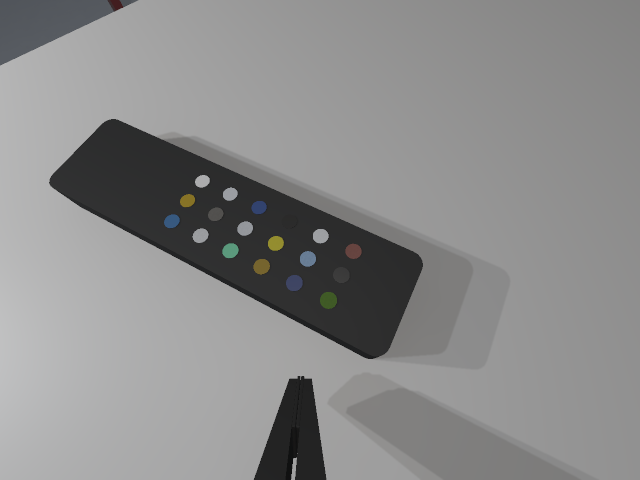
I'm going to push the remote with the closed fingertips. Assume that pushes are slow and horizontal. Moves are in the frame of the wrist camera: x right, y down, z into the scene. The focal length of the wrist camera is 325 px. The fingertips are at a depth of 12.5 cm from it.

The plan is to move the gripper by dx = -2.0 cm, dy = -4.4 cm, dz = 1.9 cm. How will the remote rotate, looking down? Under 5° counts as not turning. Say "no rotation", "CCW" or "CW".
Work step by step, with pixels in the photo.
The push goes from (301, 390) to (259, 270).
In the photo, it goes mostly up.
The center of mass is at (228, 226).
The push's line passes right of the center of mass.
Pushing up, right of the center of mass, turns it counterclockwise.
Answer: CCW

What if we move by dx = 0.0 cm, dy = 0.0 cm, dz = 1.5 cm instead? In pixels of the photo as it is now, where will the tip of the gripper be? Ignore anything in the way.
(303, 374)
